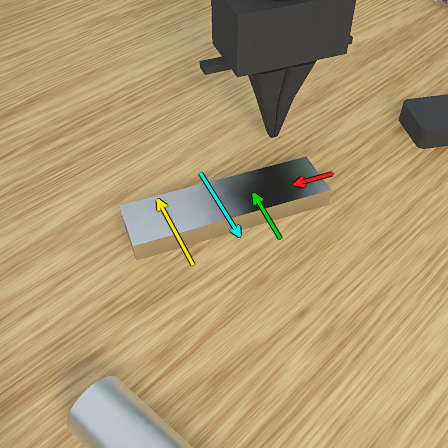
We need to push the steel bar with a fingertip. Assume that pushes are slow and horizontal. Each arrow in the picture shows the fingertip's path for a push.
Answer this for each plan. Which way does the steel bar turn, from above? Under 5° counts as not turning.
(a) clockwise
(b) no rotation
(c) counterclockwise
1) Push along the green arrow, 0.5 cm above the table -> c
